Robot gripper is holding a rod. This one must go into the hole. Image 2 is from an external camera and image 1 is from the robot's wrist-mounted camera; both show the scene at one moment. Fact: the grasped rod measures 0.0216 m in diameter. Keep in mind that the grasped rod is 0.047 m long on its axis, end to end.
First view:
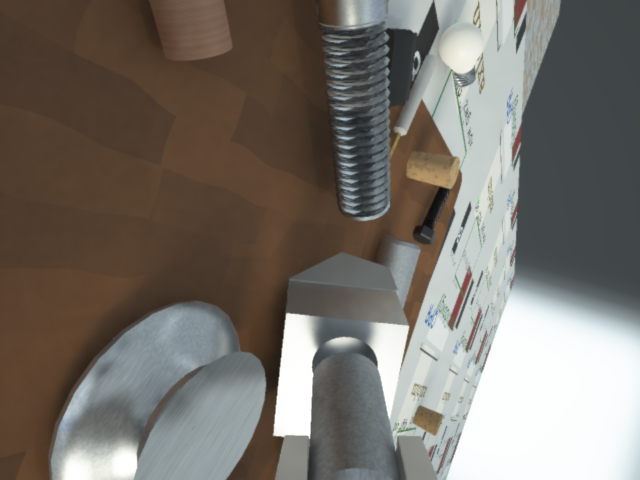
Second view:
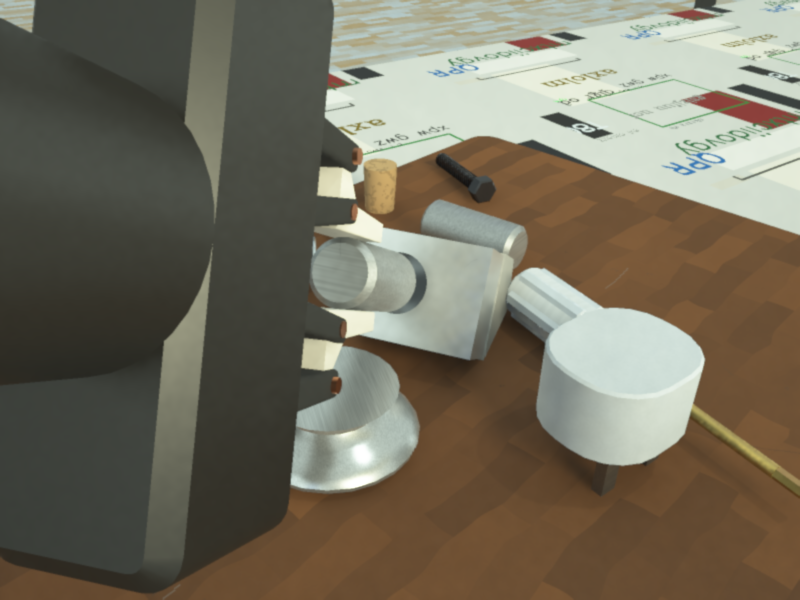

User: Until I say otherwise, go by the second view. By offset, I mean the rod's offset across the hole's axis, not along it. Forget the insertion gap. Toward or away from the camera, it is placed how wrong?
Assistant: Too far away from the camera
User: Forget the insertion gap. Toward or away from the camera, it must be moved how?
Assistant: Toward the camera
